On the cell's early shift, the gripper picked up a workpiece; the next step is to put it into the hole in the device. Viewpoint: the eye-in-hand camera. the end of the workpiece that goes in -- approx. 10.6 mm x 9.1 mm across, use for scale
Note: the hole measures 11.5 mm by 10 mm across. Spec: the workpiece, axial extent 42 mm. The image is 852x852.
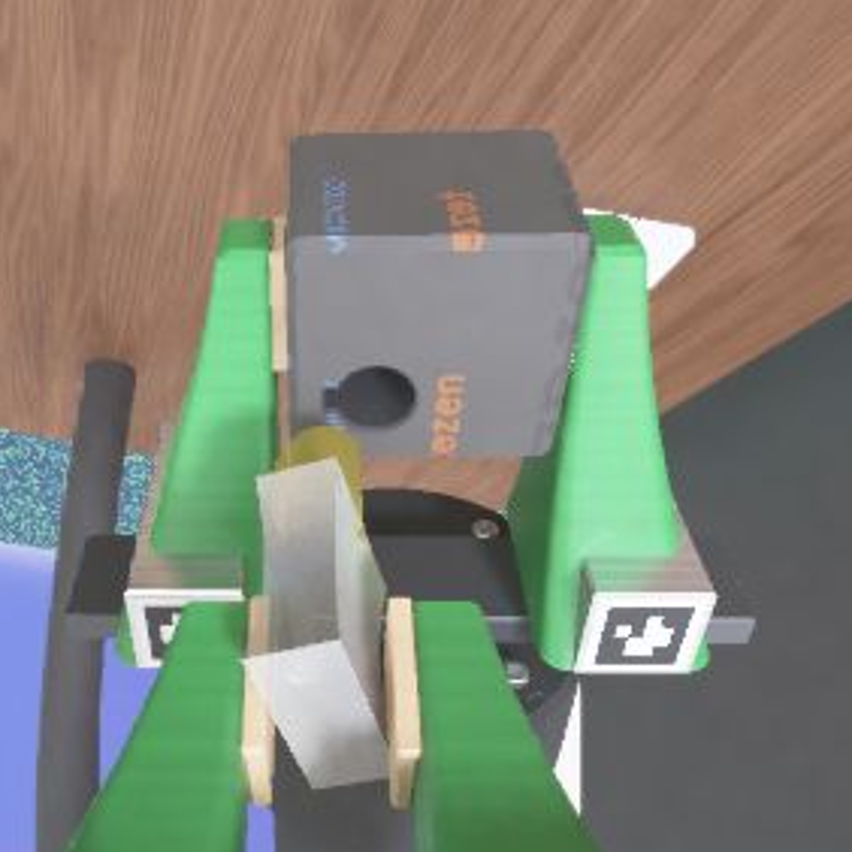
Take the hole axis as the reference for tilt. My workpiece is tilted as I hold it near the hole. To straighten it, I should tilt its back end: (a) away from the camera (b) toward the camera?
a
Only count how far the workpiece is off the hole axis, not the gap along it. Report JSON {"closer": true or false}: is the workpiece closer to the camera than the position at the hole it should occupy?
{"closer": false}
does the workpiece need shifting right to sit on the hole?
yes
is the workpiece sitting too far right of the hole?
no
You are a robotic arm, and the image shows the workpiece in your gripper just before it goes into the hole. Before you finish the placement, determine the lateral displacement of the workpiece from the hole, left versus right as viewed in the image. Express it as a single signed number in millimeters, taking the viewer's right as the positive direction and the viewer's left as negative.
-7 mm
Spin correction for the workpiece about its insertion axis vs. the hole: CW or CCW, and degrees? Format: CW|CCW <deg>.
CW 18
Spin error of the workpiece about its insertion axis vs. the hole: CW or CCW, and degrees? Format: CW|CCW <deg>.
CCW 18
